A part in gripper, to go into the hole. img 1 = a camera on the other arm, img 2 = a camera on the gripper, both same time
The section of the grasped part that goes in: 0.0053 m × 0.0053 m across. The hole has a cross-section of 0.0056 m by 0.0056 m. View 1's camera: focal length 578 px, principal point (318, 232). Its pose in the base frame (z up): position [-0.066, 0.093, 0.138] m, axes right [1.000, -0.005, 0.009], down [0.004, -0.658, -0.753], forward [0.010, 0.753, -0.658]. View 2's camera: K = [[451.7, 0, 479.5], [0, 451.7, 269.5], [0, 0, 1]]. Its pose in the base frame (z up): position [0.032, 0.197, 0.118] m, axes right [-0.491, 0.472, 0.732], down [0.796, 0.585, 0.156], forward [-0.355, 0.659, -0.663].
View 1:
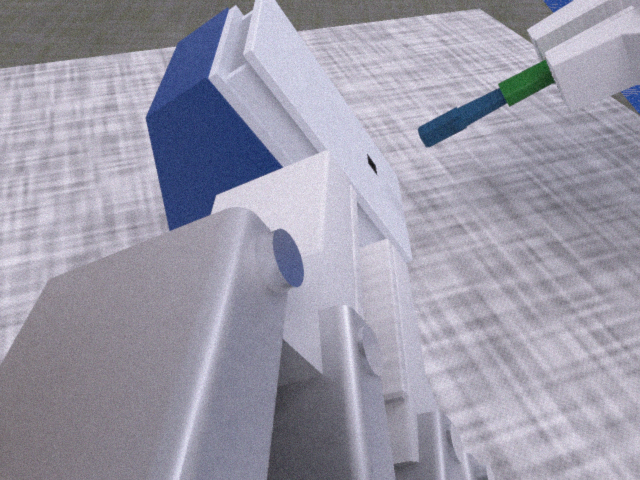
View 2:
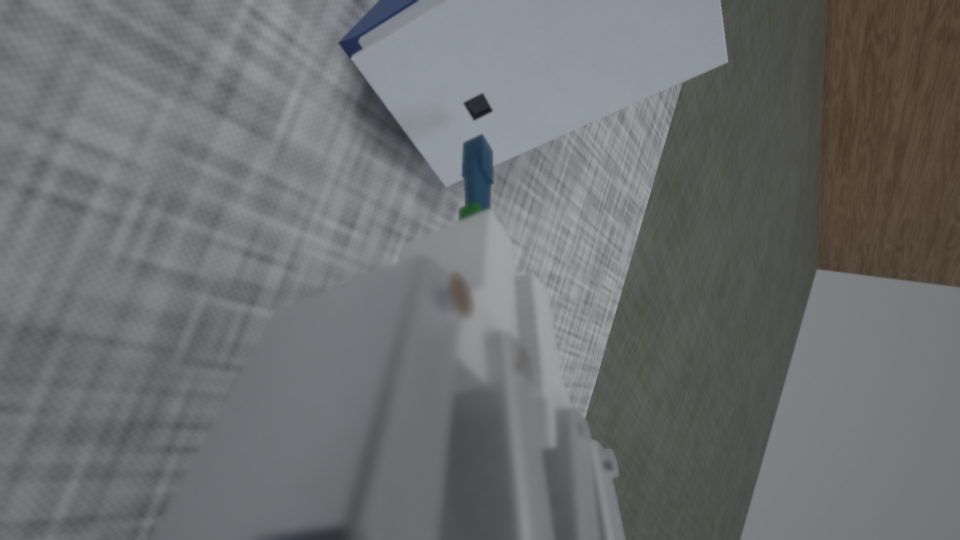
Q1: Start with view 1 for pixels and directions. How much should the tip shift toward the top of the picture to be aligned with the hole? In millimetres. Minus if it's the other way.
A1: 0.0
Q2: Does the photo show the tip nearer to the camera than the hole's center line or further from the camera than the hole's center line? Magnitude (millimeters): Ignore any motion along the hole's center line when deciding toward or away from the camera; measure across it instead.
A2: 0.0 mm
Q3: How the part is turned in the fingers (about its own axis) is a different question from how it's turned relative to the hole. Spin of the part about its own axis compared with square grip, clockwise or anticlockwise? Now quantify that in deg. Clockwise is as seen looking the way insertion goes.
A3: 0°
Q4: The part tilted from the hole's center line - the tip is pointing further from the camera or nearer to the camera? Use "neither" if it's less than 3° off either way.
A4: neither
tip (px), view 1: (421, 138)
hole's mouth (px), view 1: (372, 164)
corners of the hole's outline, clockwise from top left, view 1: (367, 154), (375, 165), (377, 175), (368, 163)
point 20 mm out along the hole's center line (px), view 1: (426, 135)
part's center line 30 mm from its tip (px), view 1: (511, 91)
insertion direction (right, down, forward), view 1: [-0.84, 0.42, 0.36]
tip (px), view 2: (478, 144)
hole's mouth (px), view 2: (478, 107)
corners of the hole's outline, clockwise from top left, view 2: (464, 103), (482, 94), (491, 111), (474, 119)
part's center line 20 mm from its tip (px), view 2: (477, 197)
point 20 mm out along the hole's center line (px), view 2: (478, 149)
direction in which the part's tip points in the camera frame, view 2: [0.00, -0.75, 0.66]
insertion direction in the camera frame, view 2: [0.00, -0.75, 0.66]
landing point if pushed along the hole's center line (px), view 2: (478, 107)
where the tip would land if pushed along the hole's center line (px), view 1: (372, 164)
